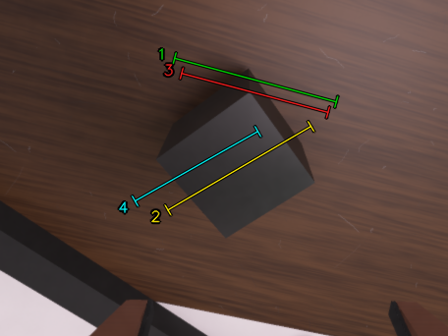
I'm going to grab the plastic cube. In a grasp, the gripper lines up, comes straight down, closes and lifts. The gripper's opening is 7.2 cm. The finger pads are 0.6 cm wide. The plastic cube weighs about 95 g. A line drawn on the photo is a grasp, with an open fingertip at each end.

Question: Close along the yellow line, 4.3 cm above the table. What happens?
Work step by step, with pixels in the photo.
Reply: Open fingertips: [167, 210] and [310, 126]
Way in: clear.
The fingers overlap it by 0.4 cm from their tips.
Width at the pads: 4.6 cm
Once gripped, the pads press on it head-on.
Weight: about 95 g
Center of mass: [237, 150], 0.1 cm horizontally from the middle of where it's gripped
The pads can hold that.
Answer: It's held firmly, and lifts cleanly.
